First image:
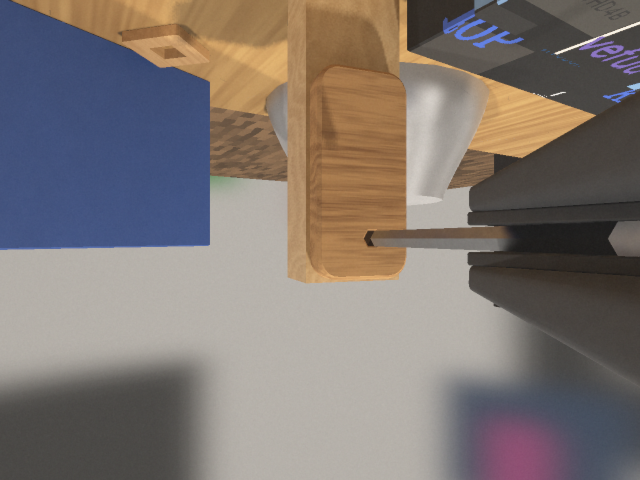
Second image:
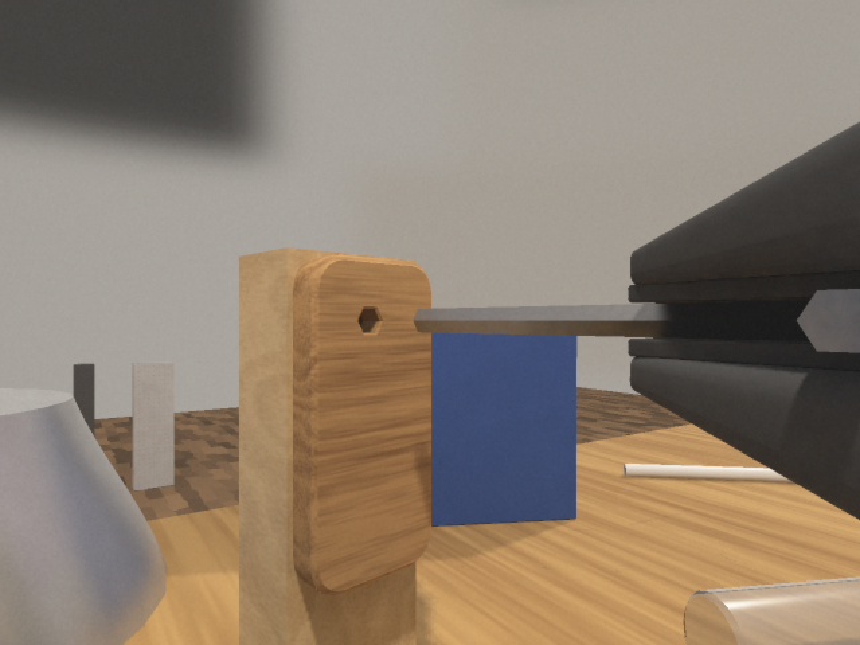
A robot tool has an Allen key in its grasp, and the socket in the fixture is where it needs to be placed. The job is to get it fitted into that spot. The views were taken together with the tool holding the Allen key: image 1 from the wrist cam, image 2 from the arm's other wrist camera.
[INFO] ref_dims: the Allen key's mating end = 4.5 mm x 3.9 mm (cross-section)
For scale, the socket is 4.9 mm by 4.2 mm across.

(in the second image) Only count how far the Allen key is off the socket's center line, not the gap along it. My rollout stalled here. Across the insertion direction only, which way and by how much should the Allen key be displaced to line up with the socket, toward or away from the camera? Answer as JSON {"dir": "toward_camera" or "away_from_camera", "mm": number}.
{"dir": "toward_camera", "mm": 3}
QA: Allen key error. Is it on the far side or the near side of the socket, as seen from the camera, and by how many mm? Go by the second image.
Far side, 3 mm
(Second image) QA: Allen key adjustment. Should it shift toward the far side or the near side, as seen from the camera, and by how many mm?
Near side, 3 mm
